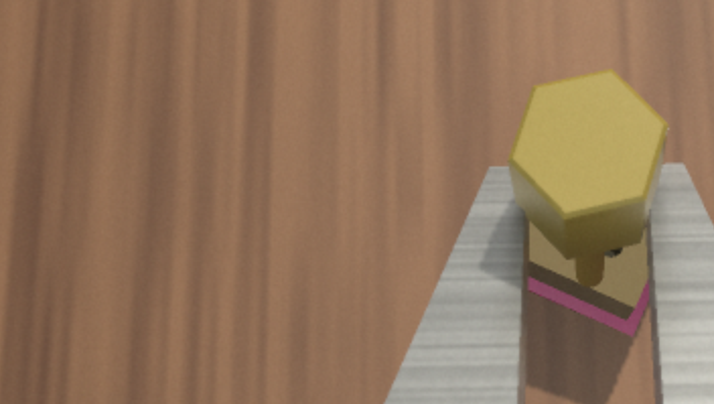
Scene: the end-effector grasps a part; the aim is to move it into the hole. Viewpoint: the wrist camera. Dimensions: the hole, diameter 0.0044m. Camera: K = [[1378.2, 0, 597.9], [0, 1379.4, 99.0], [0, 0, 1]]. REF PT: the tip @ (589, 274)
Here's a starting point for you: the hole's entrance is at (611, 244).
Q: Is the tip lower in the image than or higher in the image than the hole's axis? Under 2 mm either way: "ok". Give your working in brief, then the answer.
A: Tip at (589, 274), hole at (611, 244)
Gap along the axis ≈ 34.2 mm
Pushed straight in, it lands at (580, 302)
Its miss has a component of 58.3 px toward the bottom of the picture
Scale that way ≈ 5.81 px/mm
Offset = 58.3 / 5.81 = 10.0 mm
Final answer: lower
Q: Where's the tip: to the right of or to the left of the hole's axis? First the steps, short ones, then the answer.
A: Tip at (589, 274), hole at (611, 244)
Gap along the axis ≈ 34.2 mm
Pushed straight in, it lands at (580, 302)
Its miss has a component of 30.6 px to the left
Scale that way ≈ 5.81 px/mm
Offset = 30.6 / 5.81 = 5.3 mm
Final answer: left
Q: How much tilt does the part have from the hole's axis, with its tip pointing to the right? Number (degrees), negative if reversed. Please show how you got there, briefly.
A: Tip at (589, 274)
50 mm back along its center line: (588, 175)
If it were straight, that would be at (610, 210)
The difference has a component of 22.0 px to the left
At about 8.89 px/mm, that's 22.0 / 8.89 = 2.5 mm
Its tail end leans asin(2.5 / 50) = 3° that way, so its tip points to the right
Final answer: 3
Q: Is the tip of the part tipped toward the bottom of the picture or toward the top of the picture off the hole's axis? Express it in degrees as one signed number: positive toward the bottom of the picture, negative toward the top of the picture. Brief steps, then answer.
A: Tip at (589, 274)
50 mm back along its center line: (588, 175)
If it were straight, that would be at (610, 210)
The difference has a component of 35.1 px toward the top of the picture
At about 8.75 px/mm, that's 35.1 / 8.75 = 4.0 mm
Its tail end leans asin(4.0 / 50) = 5° that way, so its tip points toward the bottom of the picture
Final answer: 5
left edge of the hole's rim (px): (598, 244)
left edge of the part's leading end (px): (579, 274)
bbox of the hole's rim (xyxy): [598, 232, 623, 257]
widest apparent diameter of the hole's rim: 25 px
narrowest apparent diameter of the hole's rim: 25 px
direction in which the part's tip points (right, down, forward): [0.00, 0.34, 0.94]
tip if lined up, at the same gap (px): (625, 207)
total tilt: 5 degrees
